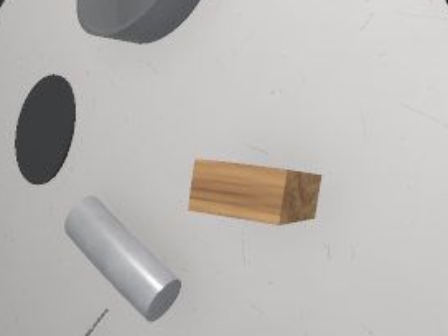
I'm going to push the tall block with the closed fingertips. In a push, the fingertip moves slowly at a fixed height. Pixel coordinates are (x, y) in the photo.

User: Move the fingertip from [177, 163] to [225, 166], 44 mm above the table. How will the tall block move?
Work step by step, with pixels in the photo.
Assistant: In the photo, it goes mostly right.
The center of mass is at [258, 190]. Projected to the push's height, it's at [250, 190].
The push's line passes above the center of mass.
Pushing right, above the center of mass, turns it clockwise.
Answer: It slides, and turns clockwise by about 10° (seen from above).
